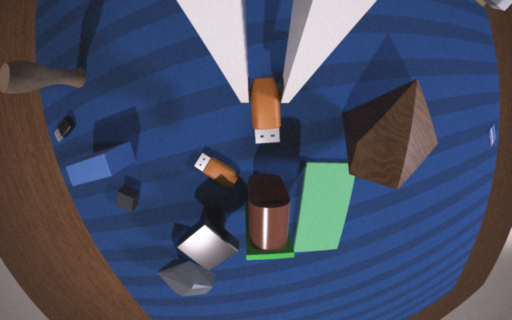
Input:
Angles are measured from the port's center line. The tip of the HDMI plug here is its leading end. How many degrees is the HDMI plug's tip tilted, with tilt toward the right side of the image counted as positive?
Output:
3°
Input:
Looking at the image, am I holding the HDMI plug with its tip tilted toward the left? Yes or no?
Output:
No
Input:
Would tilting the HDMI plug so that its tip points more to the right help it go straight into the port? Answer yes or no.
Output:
no
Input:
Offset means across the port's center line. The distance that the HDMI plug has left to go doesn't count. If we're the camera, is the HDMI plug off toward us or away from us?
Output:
away from us
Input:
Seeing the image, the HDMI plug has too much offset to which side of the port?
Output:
The left
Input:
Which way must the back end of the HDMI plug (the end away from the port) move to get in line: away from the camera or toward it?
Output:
Away from the camera
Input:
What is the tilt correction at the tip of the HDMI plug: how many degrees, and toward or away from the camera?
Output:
6° toward the camera
